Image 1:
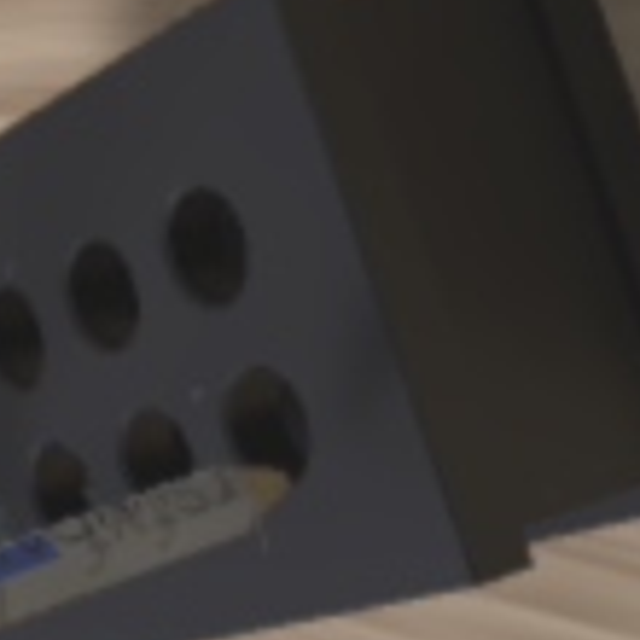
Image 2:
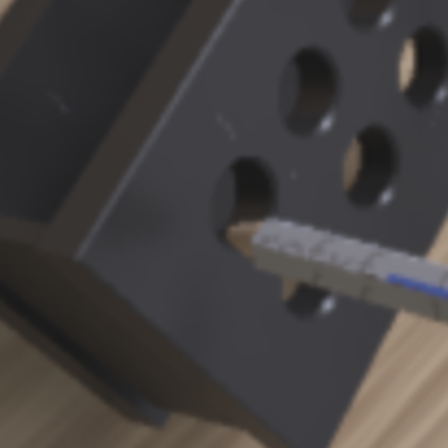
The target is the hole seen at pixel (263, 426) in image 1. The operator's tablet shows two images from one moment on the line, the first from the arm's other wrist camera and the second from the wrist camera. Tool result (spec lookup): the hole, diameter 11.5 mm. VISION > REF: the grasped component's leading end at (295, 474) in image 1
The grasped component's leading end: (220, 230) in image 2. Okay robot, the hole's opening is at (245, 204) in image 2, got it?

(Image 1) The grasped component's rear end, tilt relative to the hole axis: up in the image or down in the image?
Down
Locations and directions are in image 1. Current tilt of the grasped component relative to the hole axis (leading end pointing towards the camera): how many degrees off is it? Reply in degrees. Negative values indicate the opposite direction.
-5
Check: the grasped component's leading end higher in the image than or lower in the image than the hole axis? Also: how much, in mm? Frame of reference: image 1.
5.2 mm lower
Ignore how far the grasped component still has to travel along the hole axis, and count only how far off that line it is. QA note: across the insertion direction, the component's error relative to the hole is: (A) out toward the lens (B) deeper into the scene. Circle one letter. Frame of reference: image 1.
A
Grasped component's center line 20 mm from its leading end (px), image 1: (136, 534)
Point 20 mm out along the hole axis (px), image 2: (367, 227)
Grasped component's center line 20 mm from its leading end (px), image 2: (336, 263)
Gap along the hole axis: 3.7 mm
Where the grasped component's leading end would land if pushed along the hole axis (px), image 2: (198, 226)
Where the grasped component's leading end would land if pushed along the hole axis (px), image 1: (326, 464)
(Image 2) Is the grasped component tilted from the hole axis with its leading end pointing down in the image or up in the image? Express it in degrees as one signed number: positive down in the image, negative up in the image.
-3
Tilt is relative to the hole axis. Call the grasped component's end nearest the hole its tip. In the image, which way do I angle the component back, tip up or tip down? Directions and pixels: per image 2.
Tip down
